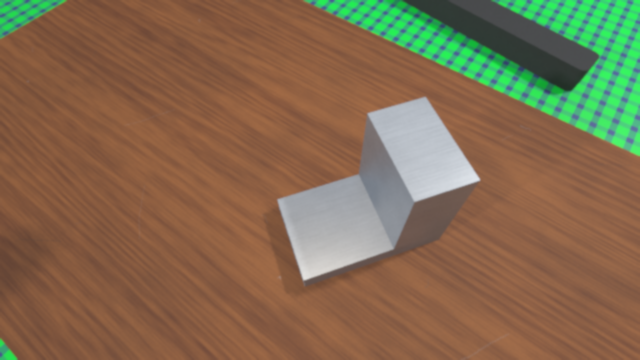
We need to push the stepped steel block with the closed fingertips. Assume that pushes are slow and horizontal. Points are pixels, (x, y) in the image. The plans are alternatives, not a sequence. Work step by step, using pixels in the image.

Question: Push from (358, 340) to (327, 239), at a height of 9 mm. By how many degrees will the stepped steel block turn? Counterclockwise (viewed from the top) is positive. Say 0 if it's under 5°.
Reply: Center of mass: (388, 194)
Looking along the push, its line passes 34 mm left of the center of mass.
Pushing on the left turns it clockwise.
Answer: -32

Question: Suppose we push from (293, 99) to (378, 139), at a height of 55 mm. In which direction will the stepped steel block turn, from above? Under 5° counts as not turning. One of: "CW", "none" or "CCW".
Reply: Center of mass: (388, 194)
Looking along the push, its line passes 7 mm left of the center of mass.
Pushing on the left turns it clockwise.
Answer: CW
